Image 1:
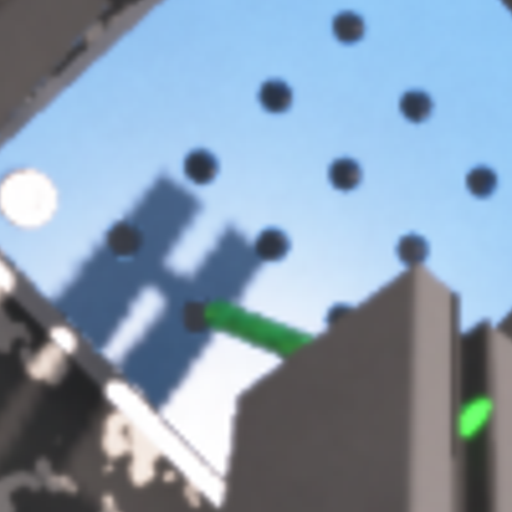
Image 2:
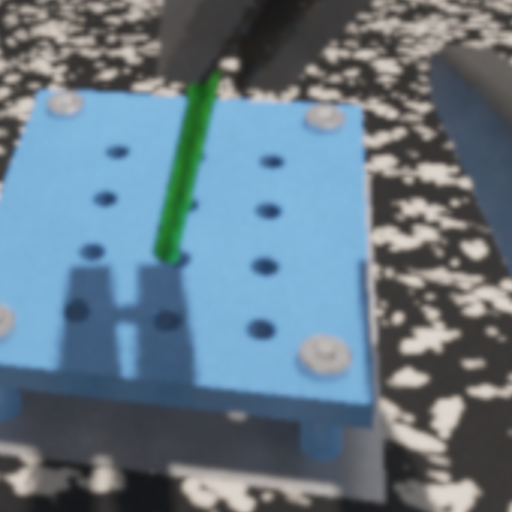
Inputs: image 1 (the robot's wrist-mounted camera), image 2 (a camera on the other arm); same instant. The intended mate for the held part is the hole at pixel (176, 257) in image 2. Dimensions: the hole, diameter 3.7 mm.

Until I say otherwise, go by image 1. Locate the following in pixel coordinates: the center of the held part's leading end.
(218, 315)
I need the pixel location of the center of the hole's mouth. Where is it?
(272, 244)
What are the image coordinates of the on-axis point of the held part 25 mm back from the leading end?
(316, 354)
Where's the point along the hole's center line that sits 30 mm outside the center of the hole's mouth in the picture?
(347, 236)
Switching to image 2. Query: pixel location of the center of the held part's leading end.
(164, 256)
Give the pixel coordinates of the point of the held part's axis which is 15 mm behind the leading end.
(187, 157)
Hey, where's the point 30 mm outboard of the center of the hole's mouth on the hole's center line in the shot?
(170, 67)
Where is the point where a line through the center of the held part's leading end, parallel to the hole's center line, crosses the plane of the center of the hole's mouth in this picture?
(166, 317)
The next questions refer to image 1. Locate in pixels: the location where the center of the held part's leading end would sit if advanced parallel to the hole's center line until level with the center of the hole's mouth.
(200, 314)
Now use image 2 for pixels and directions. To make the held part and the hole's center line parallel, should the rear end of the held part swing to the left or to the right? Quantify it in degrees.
left, 12°
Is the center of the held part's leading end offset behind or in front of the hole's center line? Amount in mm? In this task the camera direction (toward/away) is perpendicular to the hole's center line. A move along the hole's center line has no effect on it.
in front, 11.1 mm
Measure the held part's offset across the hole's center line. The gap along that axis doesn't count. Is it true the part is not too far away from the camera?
Yes
